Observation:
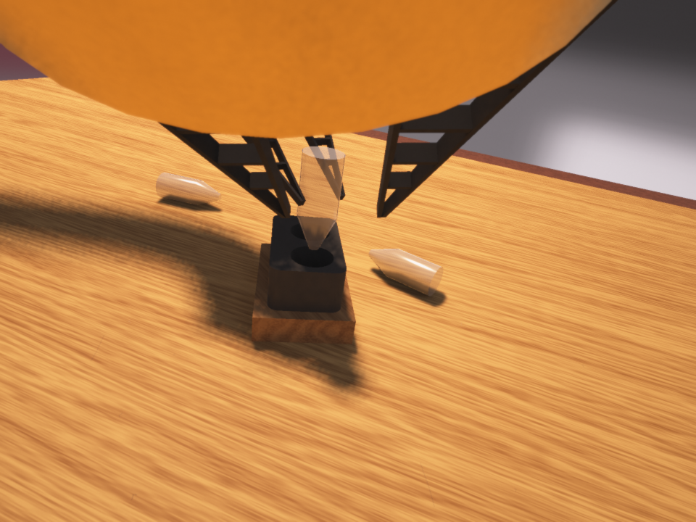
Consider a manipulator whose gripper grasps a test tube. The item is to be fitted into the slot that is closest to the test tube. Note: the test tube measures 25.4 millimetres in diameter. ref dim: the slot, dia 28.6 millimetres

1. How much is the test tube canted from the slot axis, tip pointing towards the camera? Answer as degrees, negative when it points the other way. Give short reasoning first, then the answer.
Tip at (313, 247)
50 mm back along its center line: (321, 173)
If it were straight, that would be at (321, 173)
The difference has a component of 0.0 px closer to the camera
At about 0.53 px/mm, that's 0.0 / 0.53 = 0.0 mm
Its rear end leans asin(0.0 / 50) = 0° that way
Answer: 0

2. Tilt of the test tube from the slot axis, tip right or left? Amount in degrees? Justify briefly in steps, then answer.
Tip at (313, 247)
50 mm back along its center line: (321, 173)
If it were straight, that would be at (321, 173)
The difference has a component of 0.0 px left
At about 1.69 px/mm, that's 0.0 / 1.69 = 0.0 mm
Its rear end leans asin(0.0 / 50) = 0° that way
Answer: 0°
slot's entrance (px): (312, 256)
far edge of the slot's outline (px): (313, 246)
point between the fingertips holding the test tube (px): (322, 200)
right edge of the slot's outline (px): (334, 258)
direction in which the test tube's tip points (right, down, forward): [-0.13, 0.87, 0.48]
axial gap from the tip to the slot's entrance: 5.5 mm
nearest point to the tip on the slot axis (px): (313, 248)
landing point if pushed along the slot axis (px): (312, 255)
